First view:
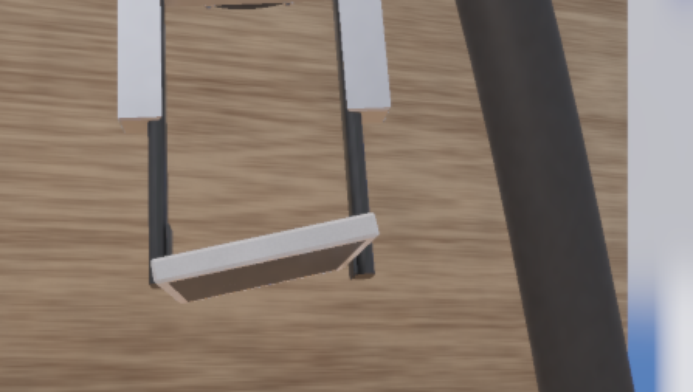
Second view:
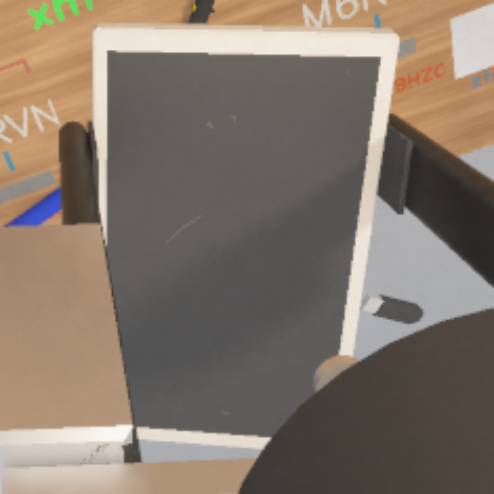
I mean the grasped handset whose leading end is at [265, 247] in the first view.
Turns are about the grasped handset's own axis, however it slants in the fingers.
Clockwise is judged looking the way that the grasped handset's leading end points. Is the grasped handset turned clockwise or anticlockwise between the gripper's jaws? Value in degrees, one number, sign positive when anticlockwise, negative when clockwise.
-9
